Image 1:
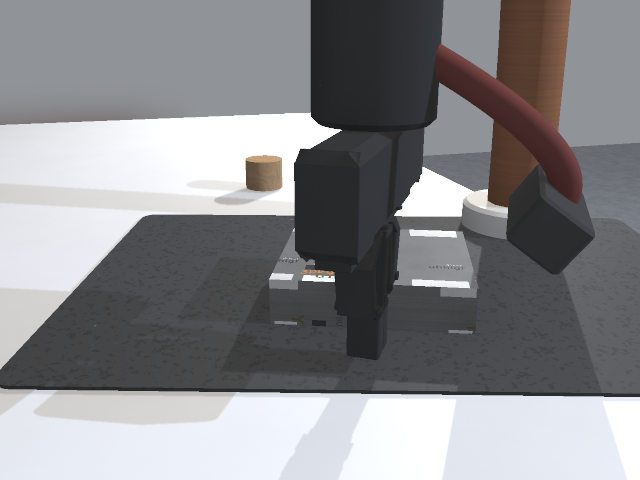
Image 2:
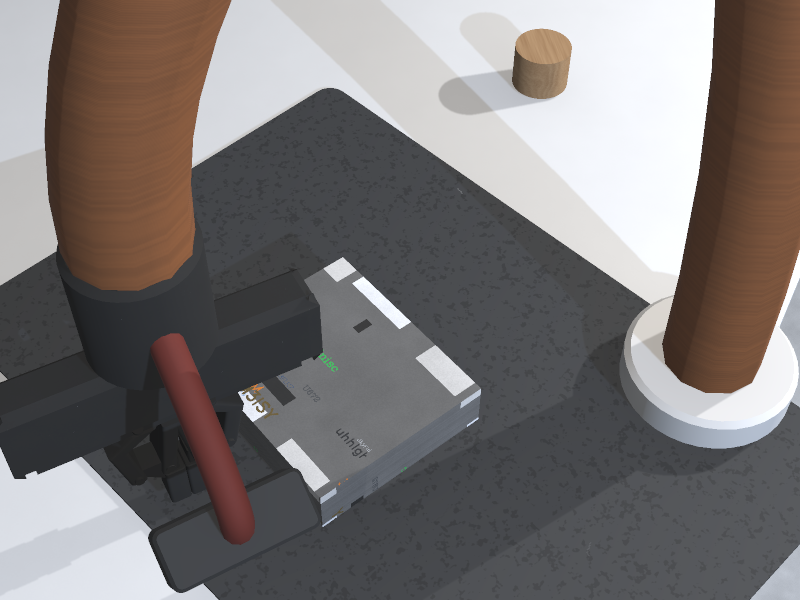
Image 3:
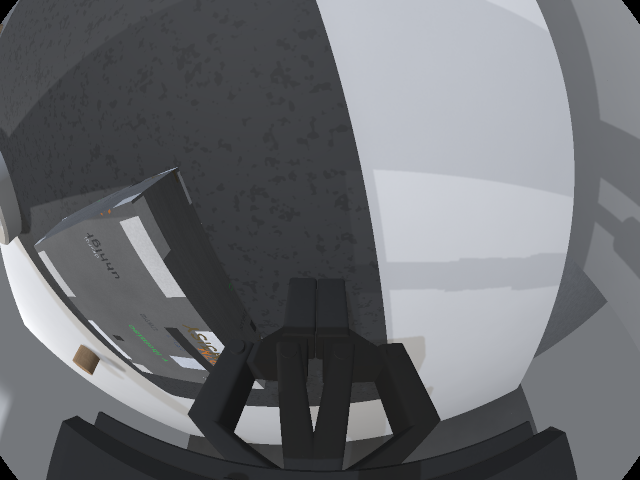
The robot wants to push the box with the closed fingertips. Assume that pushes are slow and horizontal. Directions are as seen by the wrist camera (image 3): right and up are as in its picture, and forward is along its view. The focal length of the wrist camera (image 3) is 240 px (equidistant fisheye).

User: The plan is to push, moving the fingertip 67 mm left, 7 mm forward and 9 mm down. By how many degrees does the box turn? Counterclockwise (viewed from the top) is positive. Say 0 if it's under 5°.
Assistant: 0

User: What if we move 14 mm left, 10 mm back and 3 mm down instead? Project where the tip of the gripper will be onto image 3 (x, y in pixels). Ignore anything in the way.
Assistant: [277, 305]

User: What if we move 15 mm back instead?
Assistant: [316, 302]

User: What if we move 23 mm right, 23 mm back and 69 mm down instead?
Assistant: [371, 455]
